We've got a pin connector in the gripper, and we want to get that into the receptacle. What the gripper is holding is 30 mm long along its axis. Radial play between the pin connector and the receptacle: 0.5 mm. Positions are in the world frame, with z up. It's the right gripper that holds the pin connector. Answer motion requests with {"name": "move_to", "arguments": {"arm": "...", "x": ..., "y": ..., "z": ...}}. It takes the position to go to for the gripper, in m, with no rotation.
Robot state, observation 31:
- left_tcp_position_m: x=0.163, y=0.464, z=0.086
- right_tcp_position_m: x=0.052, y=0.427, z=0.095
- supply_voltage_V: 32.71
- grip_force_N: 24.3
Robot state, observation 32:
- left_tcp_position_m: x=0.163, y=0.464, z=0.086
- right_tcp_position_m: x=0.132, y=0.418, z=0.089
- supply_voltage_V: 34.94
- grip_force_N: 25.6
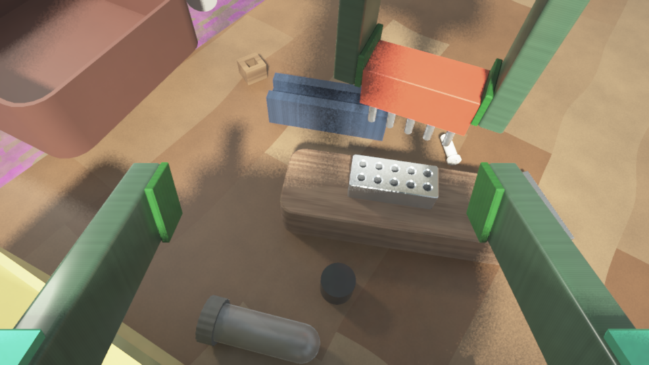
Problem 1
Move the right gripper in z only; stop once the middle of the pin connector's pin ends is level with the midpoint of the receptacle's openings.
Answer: {"name": "move_to", "arguments": {"arm": "right", "x": 0.132, "y": 0.418, "z": 0.055}}
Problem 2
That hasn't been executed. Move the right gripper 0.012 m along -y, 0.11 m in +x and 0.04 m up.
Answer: {"name": "move_to", "arguments": {"arm": "right", "x": 0.242, "y": 0.406, "z": 0.129}}
